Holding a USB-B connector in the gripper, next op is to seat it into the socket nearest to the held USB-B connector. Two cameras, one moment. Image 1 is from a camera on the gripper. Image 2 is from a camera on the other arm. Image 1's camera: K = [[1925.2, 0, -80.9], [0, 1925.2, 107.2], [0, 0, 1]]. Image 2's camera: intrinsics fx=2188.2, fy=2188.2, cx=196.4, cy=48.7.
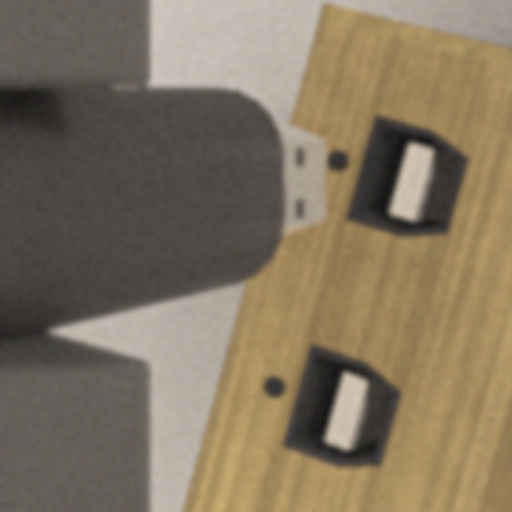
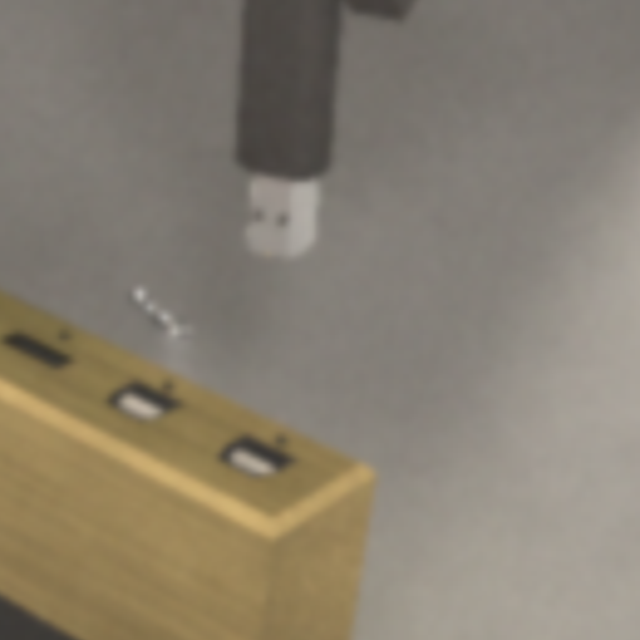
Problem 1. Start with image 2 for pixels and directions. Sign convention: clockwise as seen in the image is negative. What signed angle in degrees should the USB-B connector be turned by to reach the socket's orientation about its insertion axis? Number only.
-15
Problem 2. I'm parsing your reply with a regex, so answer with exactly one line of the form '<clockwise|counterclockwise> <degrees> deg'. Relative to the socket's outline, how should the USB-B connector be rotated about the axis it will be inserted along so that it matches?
clockwise 15 deg
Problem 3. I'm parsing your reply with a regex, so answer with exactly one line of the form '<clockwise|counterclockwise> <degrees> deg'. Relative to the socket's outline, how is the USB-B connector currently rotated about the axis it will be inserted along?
counterclockwise 15 deg
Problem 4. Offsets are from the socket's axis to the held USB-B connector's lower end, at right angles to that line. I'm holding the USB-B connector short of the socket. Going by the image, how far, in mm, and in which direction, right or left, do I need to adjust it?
1 mm, right
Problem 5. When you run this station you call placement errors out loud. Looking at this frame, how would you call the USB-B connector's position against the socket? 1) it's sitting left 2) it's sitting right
1
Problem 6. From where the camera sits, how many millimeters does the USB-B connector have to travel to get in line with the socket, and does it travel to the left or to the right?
1 mm, to the right
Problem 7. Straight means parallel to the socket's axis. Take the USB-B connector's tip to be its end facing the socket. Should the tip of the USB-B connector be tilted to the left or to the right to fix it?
The tip should be tilted to the left.
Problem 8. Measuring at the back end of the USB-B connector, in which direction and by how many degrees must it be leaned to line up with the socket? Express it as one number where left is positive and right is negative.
-4°
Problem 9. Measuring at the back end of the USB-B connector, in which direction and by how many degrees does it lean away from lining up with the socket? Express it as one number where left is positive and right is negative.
+4°
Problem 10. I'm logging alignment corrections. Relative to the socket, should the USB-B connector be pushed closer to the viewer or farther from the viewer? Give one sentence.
It should be pushed farther from the viewer.
